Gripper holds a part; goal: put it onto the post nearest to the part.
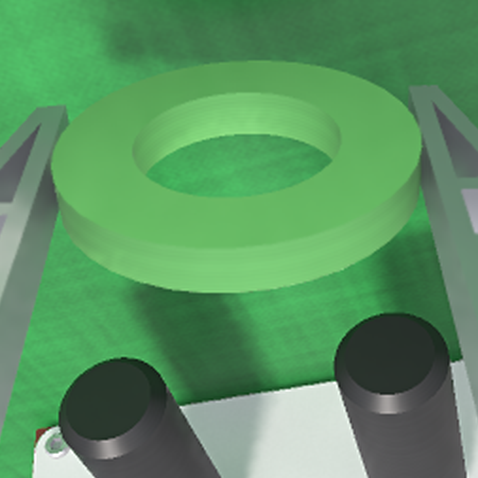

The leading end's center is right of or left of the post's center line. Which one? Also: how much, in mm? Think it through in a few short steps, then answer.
Leading end at (240, 183), post at (389, 354)
Gap along the axis ≈ 45.5 mm
Pushed straight on, it lands at (311, 379)
Its miss has a component of 81.5 px left
Scale that way ≈ 6.74 px/mm
Offset = 81.5 / 6.74 = 12.1 mm
So: 12.1 mm left

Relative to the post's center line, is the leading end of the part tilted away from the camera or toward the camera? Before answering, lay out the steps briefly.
Leading end at (240, 183)
10 mm back along its center line: (234, 105)
If it were straight, that would be at (218, 123)
The difference has a component of 16.8 px away from the camera
At about 6.49 px/mm, that's 16.8 / 6.49 = 2.6 mm
Its rear end leans asin(2.6 / 10) = 15° that way, so its leading end points toward the camera
So: Toward

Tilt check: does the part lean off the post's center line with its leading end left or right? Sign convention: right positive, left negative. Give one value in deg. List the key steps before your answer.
Leading end at (240, 183)
10 mm back along its center line: (234, 105)
If it were straight, that would be at (218, 123)
The difference has a component of 18.7 px right
At about 9.33 px/mm, that's 18.7 / 9.33 = 2.0 mm
Its rear end leans asin(2.0 / 10) = 12° that way, so its leading end points left
So: -12
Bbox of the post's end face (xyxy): [344, 316, 434, 394]
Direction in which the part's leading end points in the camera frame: [0.04, 0.82, 0.57]
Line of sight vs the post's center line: 31°
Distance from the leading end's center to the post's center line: 12.1 mm
